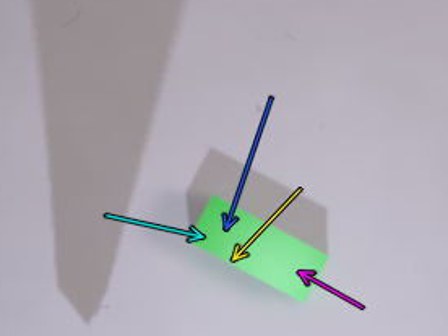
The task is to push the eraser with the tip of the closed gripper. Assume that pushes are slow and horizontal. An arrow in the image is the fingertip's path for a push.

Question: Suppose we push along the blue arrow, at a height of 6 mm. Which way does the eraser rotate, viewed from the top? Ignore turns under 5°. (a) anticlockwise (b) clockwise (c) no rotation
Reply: a
